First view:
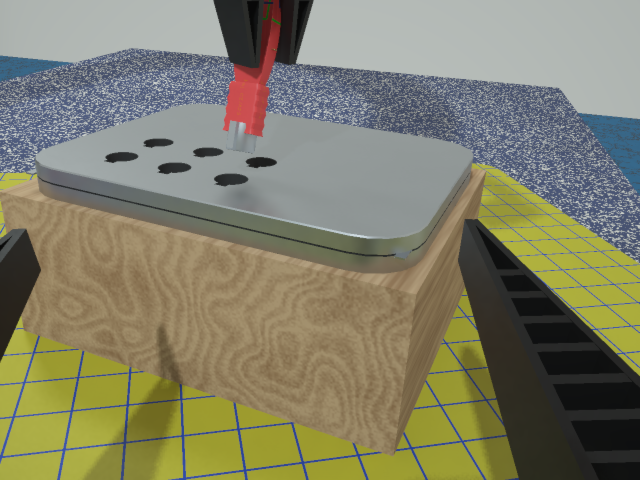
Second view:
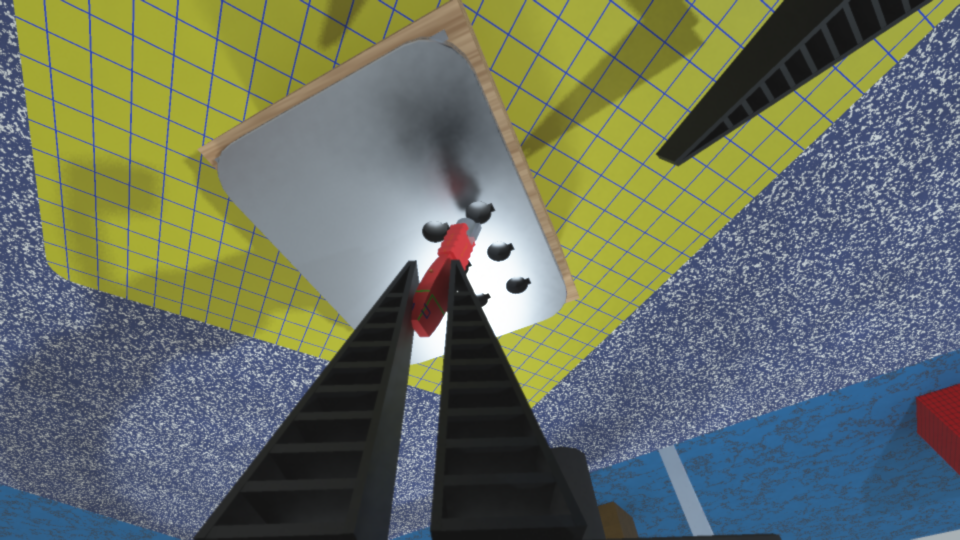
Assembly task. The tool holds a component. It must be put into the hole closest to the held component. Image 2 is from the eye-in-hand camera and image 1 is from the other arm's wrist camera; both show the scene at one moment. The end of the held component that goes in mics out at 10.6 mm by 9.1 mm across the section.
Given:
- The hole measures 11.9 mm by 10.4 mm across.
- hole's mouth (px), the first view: (231, 178)
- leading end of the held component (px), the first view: (239, 151)
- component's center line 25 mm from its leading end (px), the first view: (252, 71)
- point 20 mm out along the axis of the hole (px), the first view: (230, 116)
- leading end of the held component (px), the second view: (467, 226)
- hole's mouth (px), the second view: (478, 213)
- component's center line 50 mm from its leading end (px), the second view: (419, 327)
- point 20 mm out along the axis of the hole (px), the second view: (479, 239)
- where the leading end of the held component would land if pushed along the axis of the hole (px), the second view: (467, 216)
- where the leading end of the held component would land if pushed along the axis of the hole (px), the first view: (239, 175)
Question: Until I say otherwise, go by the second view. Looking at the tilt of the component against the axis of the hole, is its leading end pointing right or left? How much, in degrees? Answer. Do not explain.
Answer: right, 18°
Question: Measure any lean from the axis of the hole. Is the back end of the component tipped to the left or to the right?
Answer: left
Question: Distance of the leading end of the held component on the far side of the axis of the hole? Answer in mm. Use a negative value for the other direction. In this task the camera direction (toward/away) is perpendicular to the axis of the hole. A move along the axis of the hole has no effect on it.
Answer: 1.5
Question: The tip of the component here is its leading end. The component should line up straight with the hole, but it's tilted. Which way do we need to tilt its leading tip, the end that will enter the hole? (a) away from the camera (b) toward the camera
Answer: a
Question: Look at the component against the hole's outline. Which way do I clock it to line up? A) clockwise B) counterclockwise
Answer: B
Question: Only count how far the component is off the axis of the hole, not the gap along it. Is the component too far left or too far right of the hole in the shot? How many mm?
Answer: Left, 4.5 mm
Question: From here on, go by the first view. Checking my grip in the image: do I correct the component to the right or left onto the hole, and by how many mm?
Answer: Left, 2.8 mm
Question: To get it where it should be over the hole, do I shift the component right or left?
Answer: left
